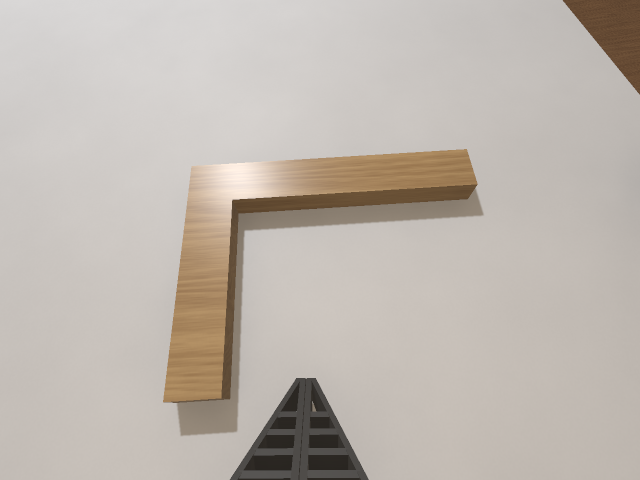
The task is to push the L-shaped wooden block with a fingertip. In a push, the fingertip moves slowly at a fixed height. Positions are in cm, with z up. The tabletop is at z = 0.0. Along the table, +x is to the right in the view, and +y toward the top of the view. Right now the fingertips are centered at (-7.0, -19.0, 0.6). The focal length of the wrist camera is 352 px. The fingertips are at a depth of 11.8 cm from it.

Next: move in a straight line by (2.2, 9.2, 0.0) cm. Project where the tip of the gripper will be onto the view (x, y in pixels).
(358, 166)

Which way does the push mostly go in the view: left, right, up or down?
up

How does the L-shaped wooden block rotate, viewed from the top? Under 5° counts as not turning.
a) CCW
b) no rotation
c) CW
a

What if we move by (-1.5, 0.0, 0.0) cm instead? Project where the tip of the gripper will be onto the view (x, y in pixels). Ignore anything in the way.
(261, 387)
